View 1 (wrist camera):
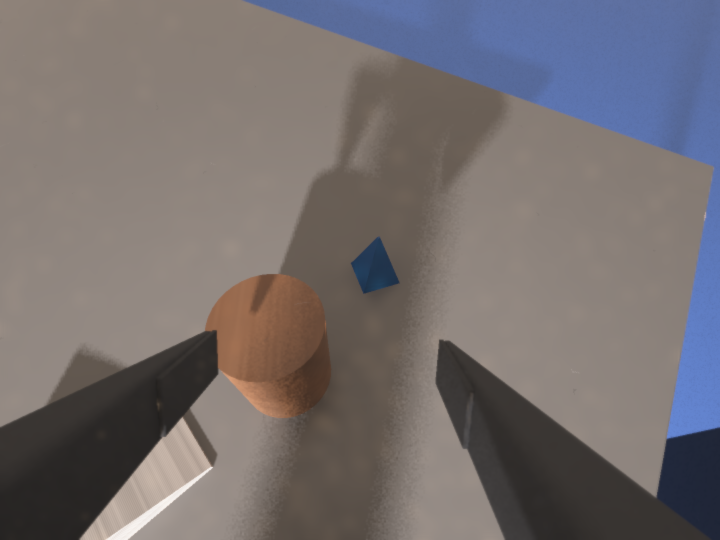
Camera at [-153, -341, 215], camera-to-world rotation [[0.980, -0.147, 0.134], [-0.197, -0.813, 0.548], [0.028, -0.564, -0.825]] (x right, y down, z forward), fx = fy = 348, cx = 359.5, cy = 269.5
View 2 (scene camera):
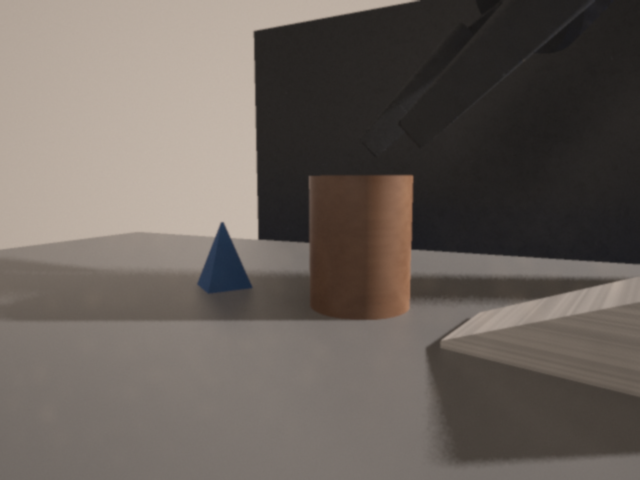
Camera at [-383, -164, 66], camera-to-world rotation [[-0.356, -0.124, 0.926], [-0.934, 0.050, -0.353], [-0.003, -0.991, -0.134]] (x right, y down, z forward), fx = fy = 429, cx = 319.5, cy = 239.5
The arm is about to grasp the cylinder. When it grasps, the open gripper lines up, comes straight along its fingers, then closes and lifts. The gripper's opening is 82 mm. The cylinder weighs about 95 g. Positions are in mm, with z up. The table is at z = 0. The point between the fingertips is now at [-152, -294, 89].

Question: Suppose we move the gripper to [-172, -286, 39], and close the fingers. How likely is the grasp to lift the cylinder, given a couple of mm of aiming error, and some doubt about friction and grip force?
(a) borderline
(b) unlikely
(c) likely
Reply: b

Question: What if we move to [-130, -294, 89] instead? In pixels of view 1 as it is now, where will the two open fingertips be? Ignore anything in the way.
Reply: [278, 341] and [492, 350]

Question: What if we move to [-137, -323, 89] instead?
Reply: [263, 426] and [508, 436]
